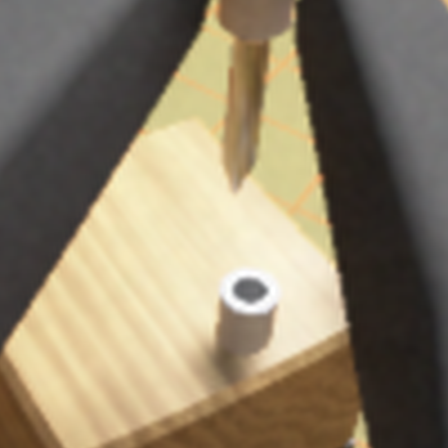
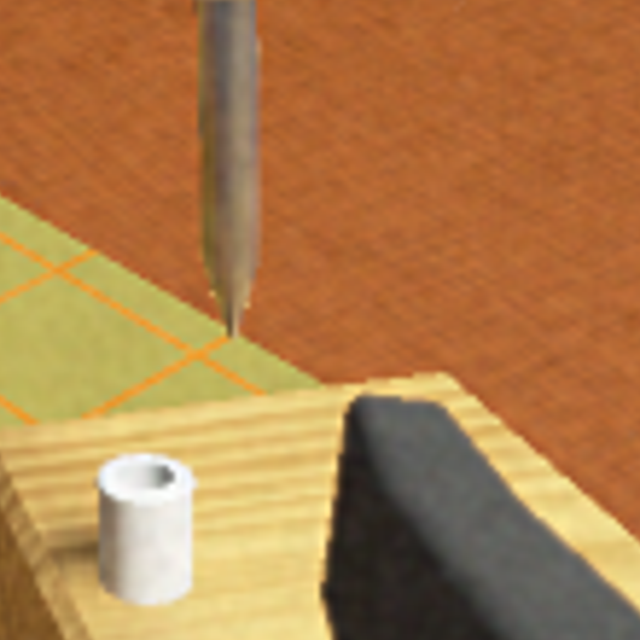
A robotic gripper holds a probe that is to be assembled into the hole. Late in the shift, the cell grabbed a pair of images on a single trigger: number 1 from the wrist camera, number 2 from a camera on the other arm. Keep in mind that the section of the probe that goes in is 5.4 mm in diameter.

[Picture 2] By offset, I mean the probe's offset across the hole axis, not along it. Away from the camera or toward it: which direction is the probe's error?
Away from the camera.
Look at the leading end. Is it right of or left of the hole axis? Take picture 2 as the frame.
Right
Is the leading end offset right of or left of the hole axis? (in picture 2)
Right
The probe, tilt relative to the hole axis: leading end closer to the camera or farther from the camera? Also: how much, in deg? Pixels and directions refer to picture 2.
0.3° closer
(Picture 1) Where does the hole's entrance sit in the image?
[249, 290]
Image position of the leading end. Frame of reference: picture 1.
[234, 194]
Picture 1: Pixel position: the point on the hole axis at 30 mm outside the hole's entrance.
[267, 158]
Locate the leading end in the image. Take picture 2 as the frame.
[232, 337]
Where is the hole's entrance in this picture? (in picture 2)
[145, 475]
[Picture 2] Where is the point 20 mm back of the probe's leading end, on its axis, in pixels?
[228, 140]
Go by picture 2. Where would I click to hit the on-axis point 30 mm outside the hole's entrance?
[145, 192]
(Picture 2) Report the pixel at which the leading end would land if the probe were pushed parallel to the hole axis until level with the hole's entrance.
[229, 471]
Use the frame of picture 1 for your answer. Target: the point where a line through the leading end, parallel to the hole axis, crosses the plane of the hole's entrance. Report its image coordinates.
[228, 253]
